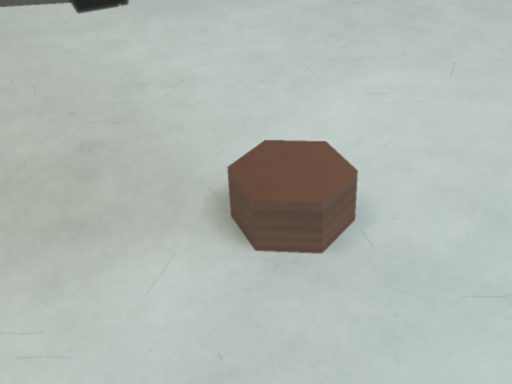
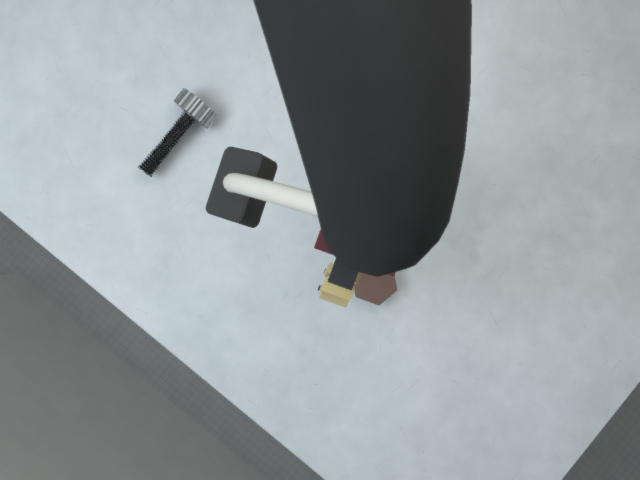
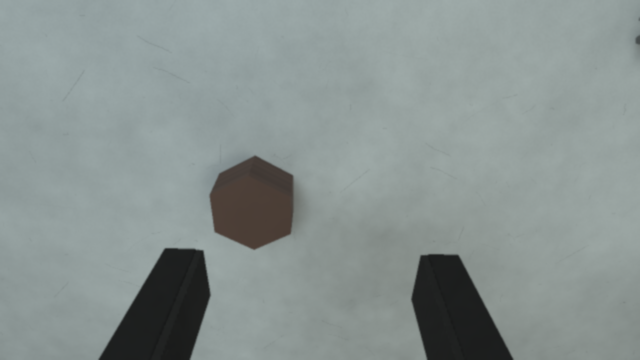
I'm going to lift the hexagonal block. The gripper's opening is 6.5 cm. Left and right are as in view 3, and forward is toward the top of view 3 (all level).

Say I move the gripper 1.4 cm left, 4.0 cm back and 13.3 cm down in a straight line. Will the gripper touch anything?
Yes
